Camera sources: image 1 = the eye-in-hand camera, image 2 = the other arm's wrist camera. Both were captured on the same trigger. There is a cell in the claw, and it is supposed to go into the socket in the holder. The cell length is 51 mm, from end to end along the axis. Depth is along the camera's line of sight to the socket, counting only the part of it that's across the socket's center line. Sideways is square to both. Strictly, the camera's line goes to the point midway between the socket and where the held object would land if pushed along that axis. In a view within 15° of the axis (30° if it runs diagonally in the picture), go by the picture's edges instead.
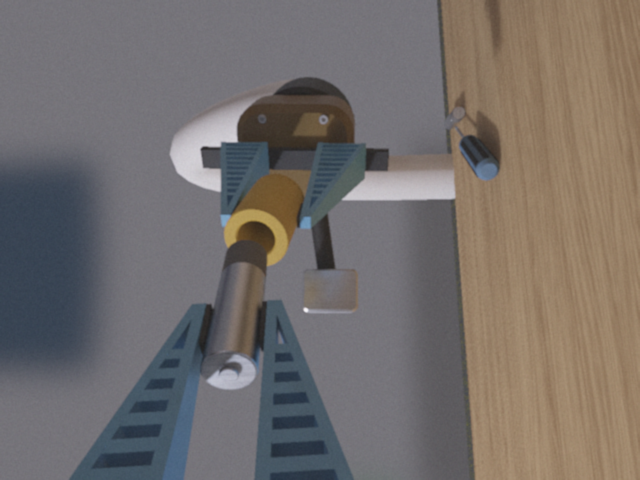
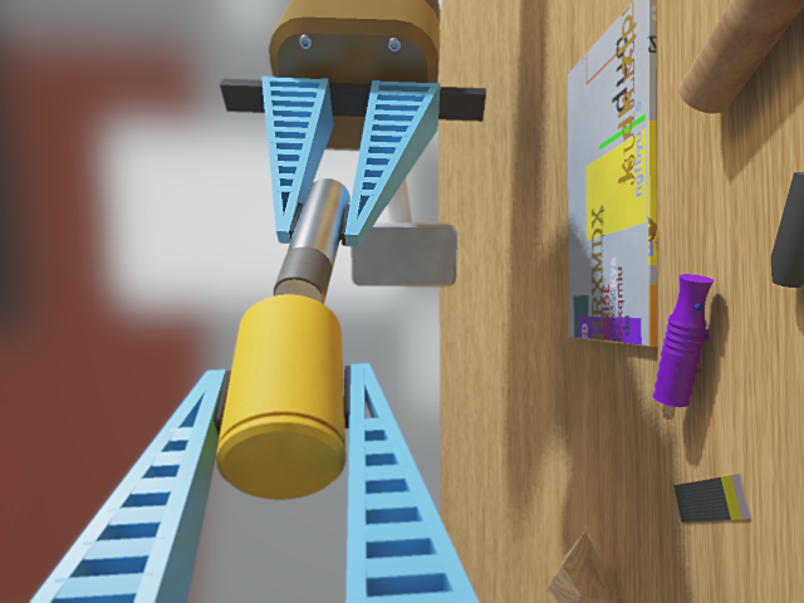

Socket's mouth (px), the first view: (255, 238)
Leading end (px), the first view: (246, 256)
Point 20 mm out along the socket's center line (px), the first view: (240, 266)
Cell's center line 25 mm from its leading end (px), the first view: (239, 305)
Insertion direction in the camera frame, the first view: [0.13, -0.47, 0.87]
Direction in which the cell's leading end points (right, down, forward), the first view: [-0.06, -0.55, 0.84]
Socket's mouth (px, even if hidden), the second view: (291, 333)
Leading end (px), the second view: (298, 297)
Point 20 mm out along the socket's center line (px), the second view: (294, 284)
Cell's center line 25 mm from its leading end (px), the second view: (315, 241)
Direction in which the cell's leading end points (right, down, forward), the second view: [-0.07, 0.70, -0.71]
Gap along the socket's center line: 16.0 mm
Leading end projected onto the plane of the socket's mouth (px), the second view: (296, 337)
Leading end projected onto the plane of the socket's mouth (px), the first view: (258, 235)
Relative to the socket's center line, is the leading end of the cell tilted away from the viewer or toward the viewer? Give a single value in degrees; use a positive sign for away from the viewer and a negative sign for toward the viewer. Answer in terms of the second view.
6.5
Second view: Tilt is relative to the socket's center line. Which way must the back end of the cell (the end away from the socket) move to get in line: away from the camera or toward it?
Away from the camera
